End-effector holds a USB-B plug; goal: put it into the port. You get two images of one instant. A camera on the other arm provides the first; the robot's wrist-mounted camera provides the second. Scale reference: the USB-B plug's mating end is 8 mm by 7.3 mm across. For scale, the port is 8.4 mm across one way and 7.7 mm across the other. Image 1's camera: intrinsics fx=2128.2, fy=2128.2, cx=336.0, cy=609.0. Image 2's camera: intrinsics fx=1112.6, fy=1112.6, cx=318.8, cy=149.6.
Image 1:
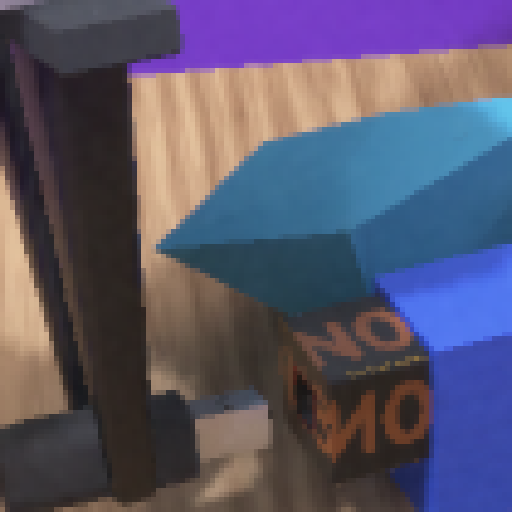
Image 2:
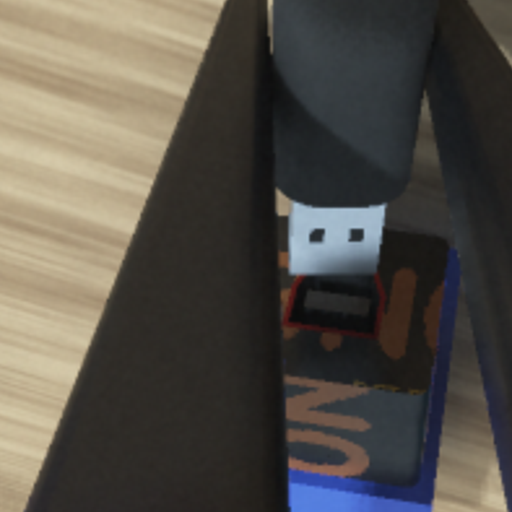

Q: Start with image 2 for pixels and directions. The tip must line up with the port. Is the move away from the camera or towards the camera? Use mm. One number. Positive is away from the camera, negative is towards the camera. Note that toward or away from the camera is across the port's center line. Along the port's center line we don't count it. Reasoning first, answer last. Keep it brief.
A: Image 2: tip at [330, 245], port at [337, 297]
Image 1: tip at [264, 418], port at [305, 401]
Let g be the gap along the axis, d the offset away from image 2's camera, and s the offset to the right in image 2
s ≈ -0.7 mm
In image 2 it looks 4.9 mm out along the axis: 0.62 g + 0.78 d = 4.9
In image 1 it looks 6.7 mm out along the axis: 0.96 g + 0.13 d + 0.26 s = 6.7
Solving: g = 7.1 mm, d = 0.7 mm
=> -0.7
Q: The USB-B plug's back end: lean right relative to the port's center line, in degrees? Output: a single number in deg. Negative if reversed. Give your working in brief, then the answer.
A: Tip at [330, 245]
20 mm back along its center line: [344, 88]
If it were straight, that would be at [330, 84]
The difference has a component of 14.4 px right
At about 12.16 px/mm, that's 14.4 / 12.16 = 1.2 mm
Its back end leans asin(1.2 / 20) = 3° that way, so its tip points left
=> 3
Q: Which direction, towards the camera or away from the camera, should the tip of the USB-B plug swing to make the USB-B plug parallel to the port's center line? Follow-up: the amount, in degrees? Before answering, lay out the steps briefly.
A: If it were straight, the USB-B plug would be seen about 41° from end-on
It's seen about 40° from end-on
Its back end leans 41 - 40 = 1° towards the camera, so its tip points away from the camera
=> 1° towards
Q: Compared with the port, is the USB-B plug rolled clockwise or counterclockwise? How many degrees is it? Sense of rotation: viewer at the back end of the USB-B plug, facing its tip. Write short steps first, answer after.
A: Across its tip, its midline runs from [288, 246] to [372, 245]
Matched to the port, that would run from [288, 238] to [371, 252]
So it's rolled about 14° counterclockwise
=> 14° counterclockwise
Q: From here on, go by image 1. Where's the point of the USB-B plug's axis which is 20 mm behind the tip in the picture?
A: [137, 444]
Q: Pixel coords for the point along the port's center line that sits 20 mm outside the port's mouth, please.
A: [182, 433]
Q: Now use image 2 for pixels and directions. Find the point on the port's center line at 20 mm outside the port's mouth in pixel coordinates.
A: [338, 152]
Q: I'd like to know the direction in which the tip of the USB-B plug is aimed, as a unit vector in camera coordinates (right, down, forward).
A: [-0.05, 0.71, 0.71]
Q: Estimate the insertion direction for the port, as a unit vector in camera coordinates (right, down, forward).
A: [0.01, 0.72, 0.69]
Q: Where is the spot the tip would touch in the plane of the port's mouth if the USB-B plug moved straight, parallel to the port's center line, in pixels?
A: [330, 292]
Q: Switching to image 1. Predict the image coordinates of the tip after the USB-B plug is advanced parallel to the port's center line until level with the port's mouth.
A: [307, 406]
